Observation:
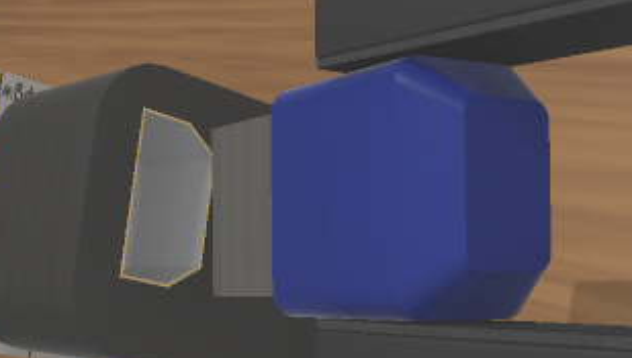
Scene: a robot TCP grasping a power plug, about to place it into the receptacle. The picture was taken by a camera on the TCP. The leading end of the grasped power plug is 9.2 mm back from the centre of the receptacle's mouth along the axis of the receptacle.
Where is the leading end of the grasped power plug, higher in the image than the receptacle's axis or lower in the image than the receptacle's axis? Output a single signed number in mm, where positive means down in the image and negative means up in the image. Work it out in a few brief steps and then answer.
Tip at (250, 213), receptacle at (170, 202)
Gap along the axis ≈ 9.2 mm
Pushed straight in, it lands at (207, 216)
Its miss has a component of 16.7 px down in the image
Scale that way ≈ 6.67 px/mm
Offset = 16.7 / 6.67 = 2.5 mm
Answer: 2.5
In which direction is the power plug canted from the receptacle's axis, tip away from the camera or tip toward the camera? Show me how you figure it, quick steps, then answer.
If it were straight, the power plug would be seen about 45° from end-on
It's seen about 36° from end-on
Its back end leans 45 - 36 = 9° toward the camera, so its tip points away from the camera
Answer: away
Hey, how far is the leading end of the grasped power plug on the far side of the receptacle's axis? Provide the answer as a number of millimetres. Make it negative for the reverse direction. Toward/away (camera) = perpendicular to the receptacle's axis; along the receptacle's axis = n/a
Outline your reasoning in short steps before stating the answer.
Tip at (250, 213), receptacle at (170, 202)
Gap along the axis ≈ 9.2 mm
Pushed straight in, it lands at (207, 216)
Its miss has a component of 35.6 px away from the camera
Scale that way ≈ 5.05 px/mm
Offset = 35.6 / 5.05 = 7.0 mm
Answer: 7.0
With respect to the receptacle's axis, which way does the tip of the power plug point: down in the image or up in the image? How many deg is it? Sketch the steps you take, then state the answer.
Tip at (250, 213)
30 mm back along its center line: (405, 196)
If it were straight, that would be at (431, 202)
The difference has a component of 7.8 px up in the image
At about 8.45 px/mm, that's 7.8 / 8.45 = 0.9 mm
Its back end leans asin(0.9 / 30) = 2° that way, so its tip points down in the image
Answer: down, 2°
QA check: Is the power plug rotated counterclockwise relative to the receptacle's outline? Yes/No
Yes
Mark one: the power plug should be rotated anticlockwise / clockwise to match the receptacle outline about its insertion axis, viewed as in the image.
clockwise
